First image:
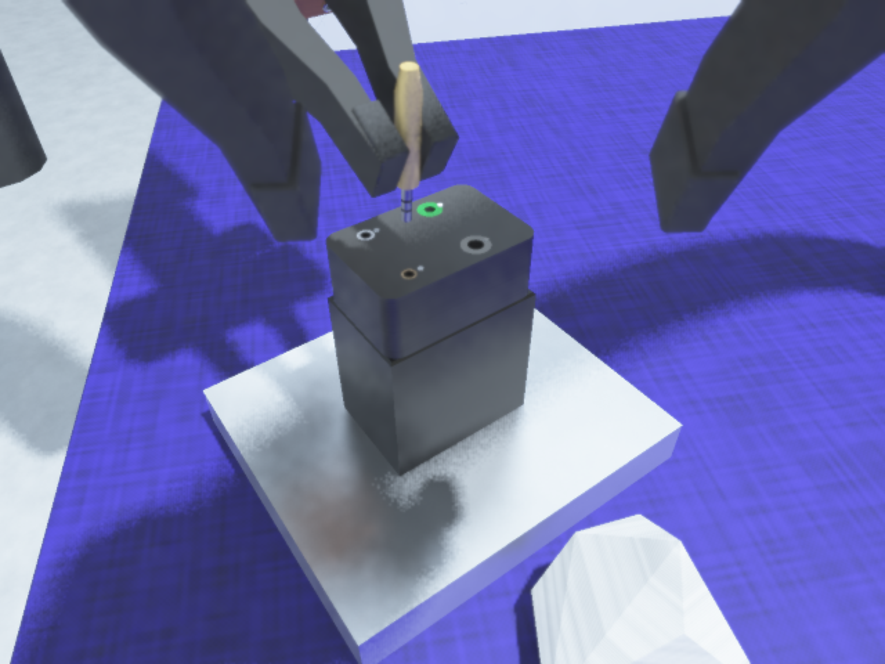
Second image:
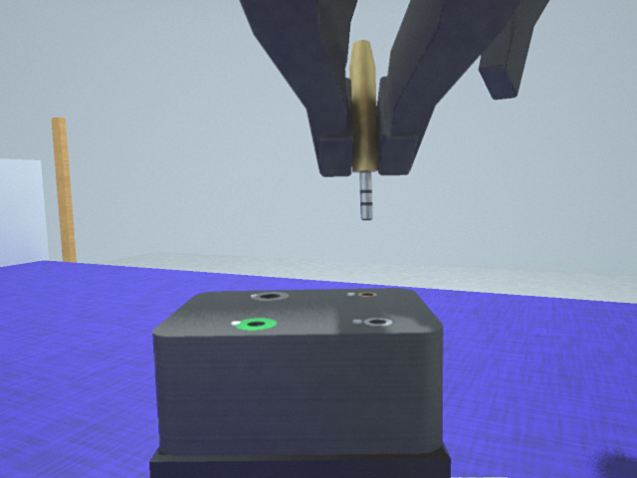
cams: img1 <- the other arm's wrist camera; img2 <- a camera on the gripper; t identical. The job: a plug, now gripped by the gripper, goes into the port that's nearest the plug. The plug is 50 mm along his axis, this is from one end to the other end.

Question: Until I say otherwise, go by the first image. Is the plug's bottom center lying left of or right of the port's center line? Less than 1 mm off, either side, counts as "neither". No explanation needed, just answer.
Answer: neither

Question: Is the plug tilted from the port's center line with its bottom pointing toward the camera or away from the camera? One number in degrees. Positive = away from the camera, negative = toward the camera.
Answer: +4

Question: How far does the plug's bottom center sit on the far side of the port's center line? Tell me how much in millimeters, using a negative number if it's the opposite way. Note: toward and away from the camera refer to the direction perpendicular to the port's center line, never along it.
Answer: 0.0
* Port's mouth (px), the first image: (409, 274)
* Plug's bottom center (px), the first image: (406, 220)
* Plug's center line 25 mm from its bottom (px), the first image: (407, 150)
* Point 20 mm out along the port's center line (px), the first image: (406, 224)
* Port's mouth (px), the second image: (367, 294)
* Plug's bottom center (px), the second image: (366, 220)
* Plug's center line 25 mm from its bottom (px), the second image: (364, 132)
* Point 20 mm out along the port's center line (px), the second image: (366, 226)
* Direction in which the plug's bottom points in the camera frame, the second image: [0.03, 1.00, 0.03]
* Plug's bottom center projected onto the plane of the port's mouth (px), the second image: (367, 294)
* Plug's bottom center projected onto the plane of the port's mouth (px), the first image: (409, 274)

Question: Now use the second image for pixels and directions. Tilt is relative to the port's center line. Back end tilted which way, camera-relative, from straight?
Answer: Away from the camera.
